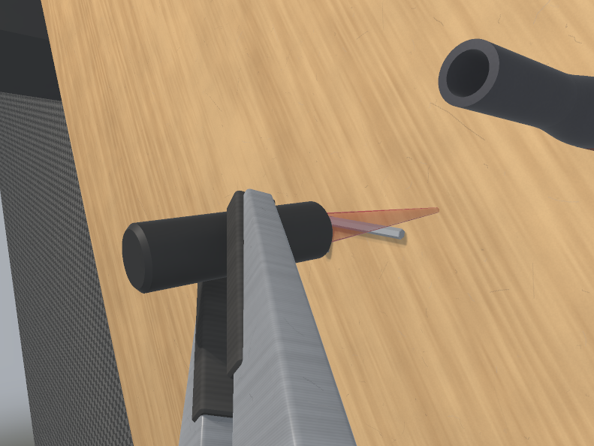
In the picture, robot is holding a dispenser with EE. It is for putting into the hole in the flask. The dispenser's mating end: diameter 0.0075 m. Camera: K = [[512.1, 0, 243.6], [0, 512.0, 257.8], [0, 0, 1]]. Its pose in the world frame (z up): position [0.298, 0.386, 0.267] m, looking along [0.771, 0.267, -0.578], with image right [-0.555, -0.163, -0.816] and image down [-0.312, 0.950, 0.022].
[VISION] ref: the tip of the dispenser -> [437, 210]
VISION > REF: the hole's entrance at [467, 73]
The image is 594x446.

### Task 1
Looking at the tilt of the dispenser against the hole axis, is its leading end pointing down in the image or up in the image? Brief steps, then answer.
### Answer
Leading end at [437, 210]
50 mm back along its center line: [290, 233]
If it were straight, that would be at [296, 202]
The difference has a component of 32.4 px down in the image
At about 4.58 px/mm, that's 32.4 / 4.58 = 7.1 mm
Its tail end leans asin(7.1 / 50) = 8° that way, so its leading end points up in the image
So: up

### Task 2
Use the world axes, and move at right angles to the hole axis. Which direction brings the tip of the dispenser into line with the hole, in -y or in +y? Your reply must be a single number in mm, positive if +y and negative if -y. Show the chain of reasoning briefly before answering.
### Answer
Move down in the image ≈ -35.5 mm, along [0.02, 1.00, 0.00]
Move away from the camera ≈ 4.6 mm, along [1.00, -0.02, 0.00]
y: -35.5 × 1.0 + 4.6 × -0.02 = -35.6 mm
So: -35.6

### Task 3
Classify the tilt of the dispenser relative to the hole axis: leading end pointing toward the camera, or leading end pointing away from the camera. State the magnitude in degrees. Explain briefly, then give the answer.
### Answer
Leading end at [437, 210]
50 mm back along its center line: [290, 233]
If it were straight, that would be at [296, 202]
The difference has a component of 1.4 px away from the camera
At about 3.17 px/mm, that's 1.4 / 3.17 = 0.4 mm
Its tail end leans asin(0.4 / 50) = 0° that way
So: 0 degrees

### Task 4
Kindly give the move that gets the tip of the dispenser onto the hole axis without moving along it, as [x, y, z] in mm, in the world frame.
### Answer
[3.9, -35.6, 0.0]

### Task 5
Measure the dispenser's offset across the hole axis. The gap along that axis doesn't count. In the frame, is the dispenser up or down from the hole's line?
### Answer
It's down from the line in the frame.

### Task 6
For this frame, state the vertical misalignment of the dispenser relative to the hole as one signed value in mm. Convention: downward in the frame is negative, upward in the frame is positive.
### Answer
-35.5 mm

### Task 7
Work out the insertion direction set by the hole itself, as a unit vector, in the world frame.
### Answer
[0.00, 0.00, -1.00]

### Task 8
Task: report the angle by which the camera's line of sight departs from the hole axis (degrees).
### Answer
35 degrees

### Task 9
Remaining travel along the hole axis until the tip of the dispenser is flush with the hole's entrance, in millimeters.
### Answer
2.9 mm

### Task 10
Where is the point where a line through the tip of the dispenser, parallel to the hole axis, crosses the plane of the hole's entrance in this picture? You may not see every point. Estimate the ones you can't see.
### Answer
[443, 210]
